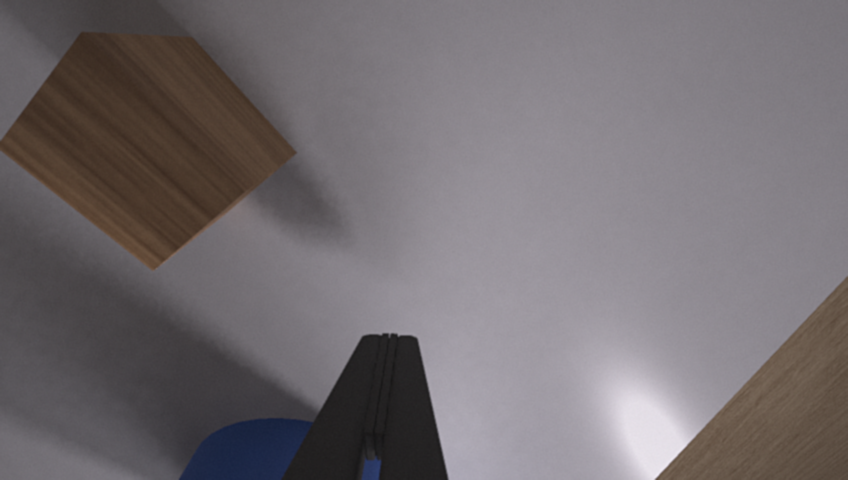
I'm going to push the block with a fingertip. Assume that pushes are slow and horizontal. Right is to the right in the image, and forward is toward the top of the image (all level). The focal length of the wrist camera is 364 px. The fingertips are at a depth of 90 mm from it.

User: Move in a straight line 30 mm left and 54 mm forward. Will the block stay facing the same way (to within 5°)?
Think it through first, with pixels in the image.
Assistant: The push goes from (390, 344) to (214, 115).
In the image, it goes mostly up.
The center of mass is at (173, 150). Projected to the push's height, it's at (168, 152).
The push's line passes right of the center of mass.
Pushing up, right of the center of mass, turns it counterclockwise.
Answer: No.

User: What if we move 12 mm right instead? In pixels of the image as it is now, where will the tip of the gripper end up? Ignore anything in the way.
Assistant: (438, 345)

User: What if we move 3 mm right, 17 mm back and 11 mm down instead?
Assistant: (408, 360)
